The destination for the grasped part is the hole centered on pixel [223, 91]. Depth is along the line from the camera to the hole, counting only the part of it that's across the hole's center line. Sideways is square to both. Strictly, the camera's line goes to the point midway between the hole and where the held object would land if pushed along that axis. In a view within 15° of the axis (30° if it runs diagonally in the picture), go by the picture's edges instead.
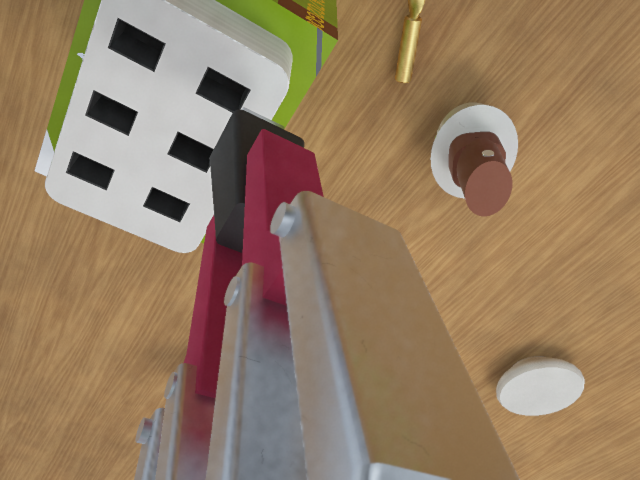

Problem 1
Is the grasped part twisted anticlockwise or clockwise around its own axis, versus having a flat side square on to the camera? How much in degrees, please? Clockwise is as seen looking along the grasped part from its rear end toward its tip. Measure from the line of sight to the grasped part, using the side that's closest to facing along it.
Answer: 25 deg clockwise
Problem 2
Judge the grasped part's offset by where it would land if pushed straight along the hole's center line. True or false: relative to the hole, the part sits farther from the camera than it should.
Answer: True
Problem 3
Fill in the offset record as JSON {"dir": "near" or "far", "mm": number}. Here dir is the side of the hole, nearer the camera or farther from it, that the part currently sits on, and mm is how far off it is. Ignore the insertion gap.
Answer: {"dir": "far", "mm": 1.4}
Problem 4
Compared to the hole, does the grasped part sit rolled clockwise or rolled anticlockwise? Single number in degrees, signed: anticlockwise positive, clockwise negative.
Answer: 0
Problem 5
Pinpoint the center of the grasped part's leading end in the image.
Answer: (257, 128)
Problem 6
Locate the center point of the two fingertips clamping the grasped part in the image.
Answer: (258, 192)
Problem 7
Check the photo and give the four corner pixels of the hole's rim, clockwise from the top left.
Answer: (208, 68), (249, 90), (236, 113), (197, 93)
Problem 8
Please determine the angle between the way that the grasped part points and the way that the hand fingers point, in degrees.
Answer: 0
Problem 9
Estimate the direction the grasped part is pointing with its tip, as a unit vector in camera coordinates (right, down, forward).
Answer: [-0.08, -0.63, 0.77]
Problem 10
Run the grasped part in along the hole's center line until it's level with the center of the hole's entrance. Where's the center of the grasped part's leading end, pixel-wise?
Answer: (261, 109)
